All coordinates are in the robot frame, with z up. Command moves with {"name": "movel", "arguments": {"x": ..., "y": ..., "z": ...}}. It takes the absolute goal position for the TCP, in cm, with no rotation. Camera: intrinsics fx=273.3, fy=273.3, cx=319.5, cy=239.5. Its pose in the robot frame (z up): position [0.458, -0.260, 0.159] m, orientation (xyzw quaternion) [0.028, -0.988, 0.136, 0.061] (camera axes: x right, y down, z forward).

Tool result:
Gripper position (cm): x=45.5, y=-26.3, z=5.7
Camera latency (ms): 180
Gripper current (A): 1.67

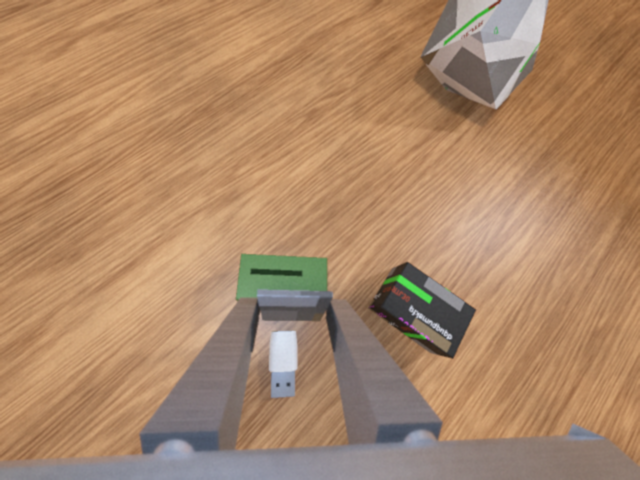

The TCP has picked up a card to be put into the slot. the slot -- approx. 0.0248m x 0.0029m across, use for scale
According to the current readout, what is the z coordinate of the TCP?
5.7
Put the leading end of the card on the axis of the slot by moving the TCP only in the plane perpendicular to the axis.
{"name": "movel", "arguments": {"x": 46.3, "y": -28.5, "z": 5.5}}
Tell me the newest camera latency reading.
180 ms
